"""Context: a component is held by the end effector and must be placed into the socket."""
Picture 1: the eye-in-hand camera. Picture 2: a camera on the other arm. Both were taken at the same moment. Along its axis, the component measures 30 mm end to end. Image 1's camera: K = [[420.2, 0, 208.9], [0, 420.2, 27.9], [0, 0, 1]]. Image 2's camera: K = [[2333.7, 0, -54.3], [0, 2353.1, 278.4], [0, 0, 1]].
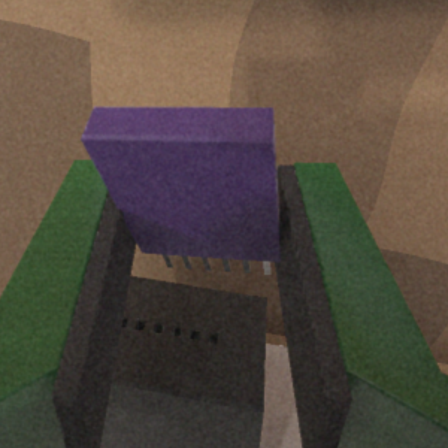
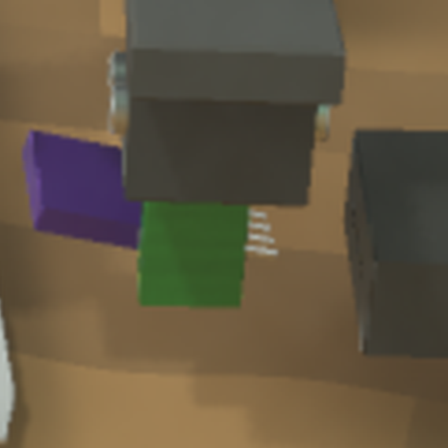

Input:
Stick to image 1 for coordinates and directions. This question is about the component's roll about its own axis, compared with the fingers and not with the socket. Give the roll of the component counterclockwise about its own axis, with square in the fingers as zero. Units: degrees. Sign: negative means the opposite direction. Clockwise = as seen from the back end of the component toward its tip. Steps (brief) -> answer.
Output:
Across its tip, its midline runs from (168, 264) to (270, 271)
Square in the fingers, that would run from (167, 270) to (270, 265)
So it's rolled about 6° clockwise
Final answer: -6
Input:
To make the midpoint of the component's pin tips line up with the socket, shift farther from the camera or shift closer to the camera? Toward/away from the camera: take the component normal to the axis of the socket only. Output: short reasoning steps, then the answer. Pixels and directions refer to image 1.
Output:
Image 1: tip at (218, 268), socket at (167, 329)
Image 2: tip at (267, 224), socket at (357, 240)
Let g be the gap along the axis, d the offset away from image 1's camera, and s the offset to the right in image 1
s ≈ 6.7 mm
In image 1 it looks 5.9 mm out along the axis: 0.5 g + 0.86 d - 0.08 s = 5.9
In image 2 it looks 11.0 mm out along the axis: 0.99 g + 0.06 d + 0.12 s = 11.0
Solving: g = 10.2 mm, d = 1.6 mm
Final answer: closer
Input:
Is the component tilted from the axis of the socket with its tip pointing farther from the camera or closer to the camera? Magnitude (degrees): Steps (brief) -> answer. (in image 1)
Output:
If it were straight, the component would be seen about 36° from end-on
It's seen about 22° from end-on
Its back end leans 36 - 22 = 14° closer to the camera, so its tip points farther from the camera
Final answer: farther, 14 degrees
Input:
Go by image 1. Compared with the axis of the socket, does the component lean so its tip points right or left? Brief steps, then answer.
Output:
Tip at (218, 268)
30 mm back along its center line: (177, 124)
If it were straight, that would be at (226, 66)
The difference has a component of 50.5 px left
At about 10.75 px/mm, that's 50.5 / 10.75 = 4.7 mm
Its back end leans asin(4.7 / 30) = 9° that way, so its tip points right
Final answer: right
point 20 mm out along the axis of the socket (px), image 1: (163, 224)
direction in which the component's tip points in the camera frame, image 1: [0.13, 0.77, 0.63]
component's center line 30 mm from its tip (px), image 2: (35, 179)
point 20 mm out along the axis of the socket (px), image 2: (190, 236)
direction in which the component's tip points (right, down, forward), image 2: [0.96, 0.17, 0.21]
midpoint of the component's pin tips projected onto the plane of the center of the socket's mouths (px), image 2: (350, 226)
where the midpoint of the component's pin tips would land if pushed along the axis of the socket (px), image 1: (216, 317)
